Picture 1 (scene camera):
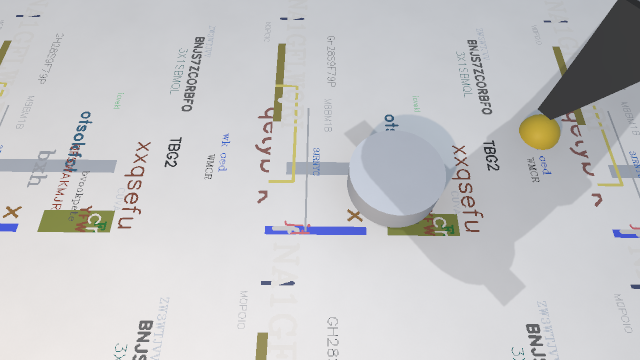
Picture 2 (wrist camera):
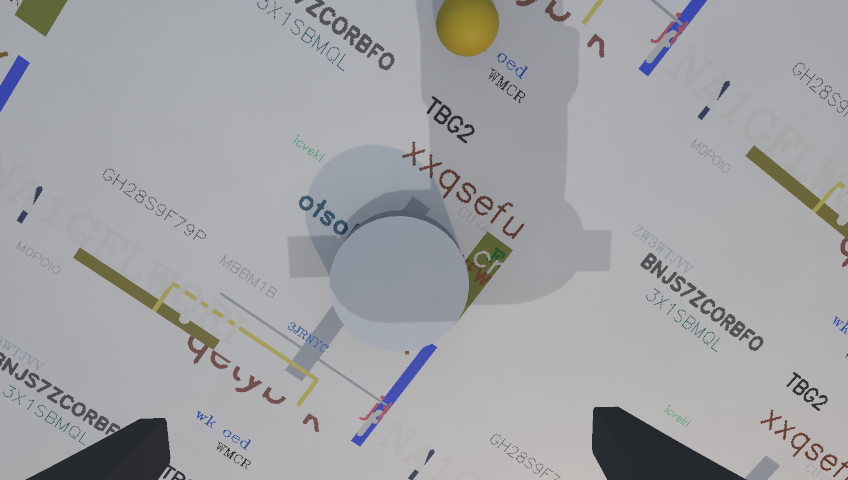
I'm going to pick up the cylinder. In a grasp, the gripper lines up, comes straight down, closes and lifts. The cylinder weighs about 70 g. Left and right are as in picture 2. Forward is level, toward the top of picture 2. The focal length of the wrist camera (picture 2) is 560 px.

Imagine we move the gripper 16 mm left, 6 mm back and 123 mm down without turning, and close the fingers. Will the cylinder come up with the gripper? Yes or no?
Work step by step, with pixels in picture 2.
Open fingertips: [249, 312] and [474, 307]
Their height above the table: 31 mm
Way in: clear.
Between the pads: nothing. They close 9 mm short of it.
Answer: No

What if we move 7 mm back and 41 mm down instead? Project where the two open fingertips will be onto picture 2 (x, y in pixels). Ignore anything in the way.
[225, 392] and [551, 385]

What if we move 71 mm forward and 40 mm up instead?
[19, 154] and [696, 142]

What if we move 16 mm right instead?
[232, 438] and [654, 428]

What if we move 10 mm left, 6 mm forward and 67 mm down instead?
[218, 326] and [508, 319]

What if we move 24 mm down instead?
[205, 394] and [566, 386]

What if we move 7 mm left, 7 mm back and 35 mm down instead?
[198, 401] and [534, 392]
